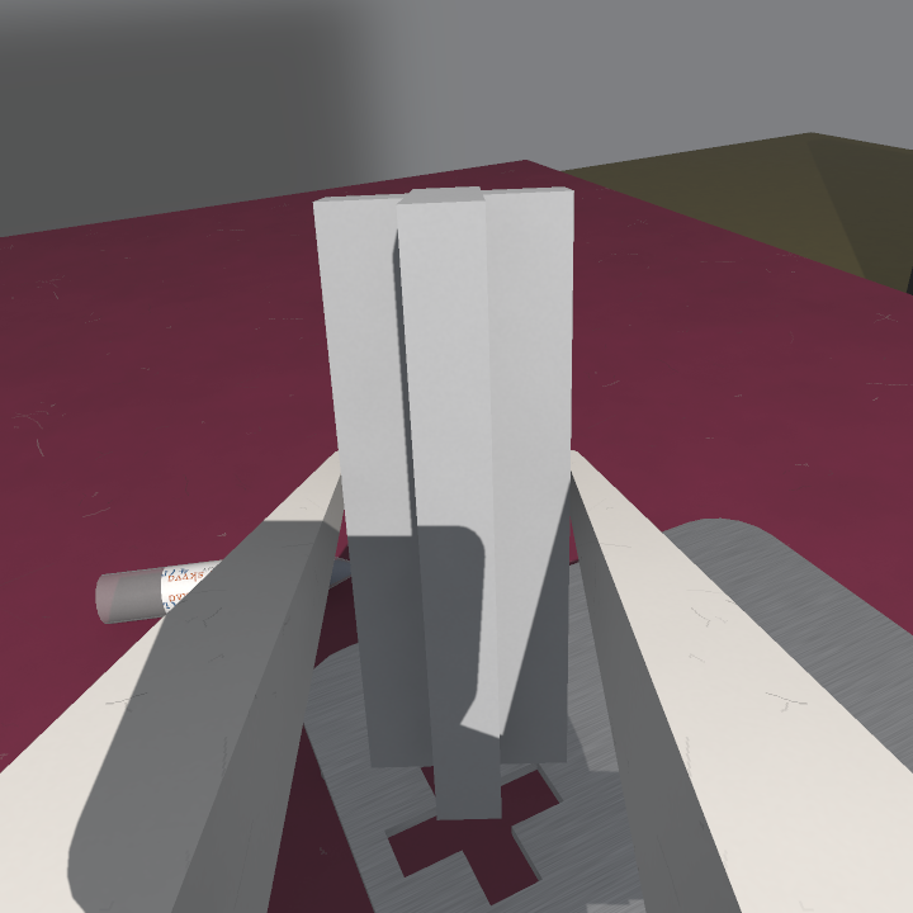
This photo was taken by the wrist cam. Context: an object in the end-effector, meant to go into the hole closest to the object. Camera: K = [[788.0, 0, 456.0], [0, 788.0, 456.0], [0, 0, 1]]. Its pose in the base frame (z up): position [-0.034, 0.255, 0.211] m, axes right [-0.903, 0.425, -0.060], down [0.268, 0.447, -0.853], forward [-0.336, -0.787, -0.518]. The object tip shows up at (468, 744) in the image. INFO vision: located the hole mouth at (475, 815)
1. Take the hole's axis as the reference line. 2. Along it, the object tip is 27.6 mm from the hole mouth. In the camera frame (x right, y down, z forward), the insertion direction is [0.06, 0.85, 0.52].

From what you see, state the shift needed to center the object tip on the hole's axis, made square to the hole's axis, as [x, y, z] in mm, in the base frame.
[-0.9, -1.7, 0.0]
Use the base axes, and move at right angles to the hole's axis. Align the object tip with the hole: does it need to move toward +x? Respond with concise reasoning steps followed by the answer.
Move to the right ≈ 0.2 mm, along [-0.93, 0.38, 0.00]
Move away from the viewer ≈ 1.9 mm, along [-0.38, -0.93, 0.00]
x: 0.2 × -0.93 + 1.9 × -0.38 = -0.9 mm
=> no
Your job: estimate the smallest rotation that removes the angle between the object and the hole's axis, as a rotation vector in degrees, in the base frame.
[-8, 5, 0]
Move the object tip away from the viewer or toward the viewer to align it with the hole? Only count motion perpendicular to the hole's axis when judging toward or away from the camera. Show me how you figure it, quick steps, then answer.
Lower end at (468, 744), hole at (475, 815)
Gap along the axis ≈ 27.6 mm
Pushed straight in, it lands at (474, 823)
Its miss has a component of 7.4 px toward the viewer
Scale that way ≈ 3.91 px/mm
Offset = 7.4 / 3.91 = 1.9 mm
=> away
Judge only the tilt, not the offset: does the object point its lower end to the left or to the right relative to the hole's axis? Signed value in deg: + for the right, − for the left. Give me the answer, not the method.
-2
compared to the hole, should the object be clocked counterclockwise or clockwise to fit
counterclockwise
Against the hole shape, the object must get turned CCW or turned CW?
CCW
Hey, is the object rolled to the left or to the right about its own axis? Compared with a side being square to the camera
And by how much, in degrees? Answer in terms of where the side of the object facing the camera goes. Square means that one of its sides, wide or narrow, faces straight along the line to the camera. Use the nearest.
left, 1°
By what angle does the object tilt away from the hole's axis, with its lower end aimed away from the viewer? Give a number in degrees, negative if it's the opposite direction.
-10
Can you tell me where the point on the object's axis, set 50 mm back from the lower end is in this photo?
(459, 535)
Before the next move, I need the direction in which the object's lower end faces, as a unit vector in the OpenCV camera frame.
[0.04, 0.93, 0.37]
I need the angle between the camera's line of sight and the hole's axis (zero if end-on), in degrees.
34°
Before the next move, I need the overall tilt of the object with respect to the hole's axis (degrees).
10°
